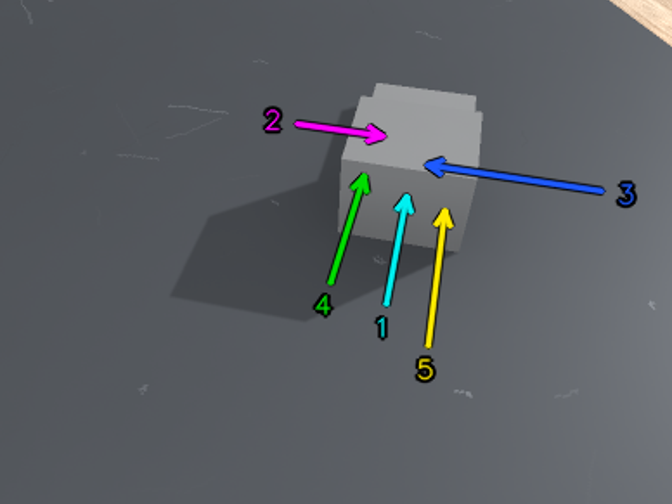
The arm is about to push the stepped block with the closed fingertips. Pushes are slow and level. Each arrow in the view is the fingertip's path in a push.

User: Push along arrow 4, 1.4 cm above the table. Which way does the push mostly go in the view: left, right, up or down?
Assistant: up

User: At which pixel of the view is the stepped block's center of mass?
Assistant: (412, 160)

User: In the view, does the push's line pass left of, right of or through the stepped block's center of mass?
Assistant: Left of it

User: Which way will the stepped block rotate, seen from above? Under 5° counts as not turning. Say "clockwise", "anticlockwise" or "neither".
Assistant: clockwise
